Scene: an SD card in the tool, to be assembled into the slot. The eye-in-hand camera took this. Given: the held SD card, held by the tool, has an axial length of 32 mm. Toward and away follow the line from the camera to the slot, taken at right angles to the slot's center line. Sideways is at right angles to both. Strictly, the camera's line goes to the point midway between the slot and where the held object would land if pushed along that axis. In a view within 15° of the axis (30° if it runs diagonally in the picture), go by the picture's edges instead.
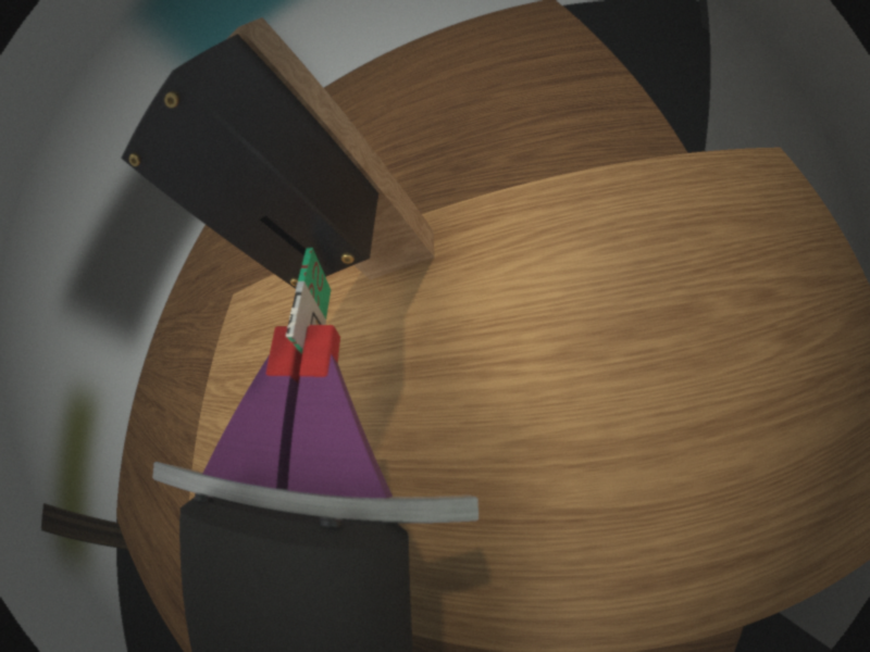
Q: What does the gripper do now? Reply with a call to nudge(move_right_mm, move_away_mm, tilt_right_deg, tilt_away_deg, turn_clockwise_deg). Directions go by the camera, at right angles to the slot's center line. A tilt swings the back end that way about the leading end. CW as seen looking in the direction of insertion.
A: nudge(-13.3, -7.9, 0, 0, -26)

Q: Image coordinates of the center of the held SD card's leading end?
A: [319, 270]

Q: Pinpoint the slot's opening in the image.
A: [289, 239]

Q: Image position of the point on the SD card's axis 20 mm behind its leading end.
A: [310, 319]

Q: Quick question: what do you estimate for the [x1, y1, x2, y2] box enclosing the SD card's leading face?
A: [306, 247, 331, 289]

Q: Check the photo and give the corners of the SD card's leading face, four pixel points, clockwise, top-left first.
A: [306, 247], [312, 247], [331, 289], [326, 289]

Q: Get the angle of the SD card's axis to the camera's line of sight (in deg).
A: 54°

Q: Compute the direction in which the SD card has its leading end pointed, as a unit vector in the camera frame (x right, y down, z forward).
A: [-0.03, -0.88, 0.47]

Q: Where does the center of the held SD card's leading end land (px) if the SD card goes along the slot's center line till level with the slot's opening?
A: [321, 262]
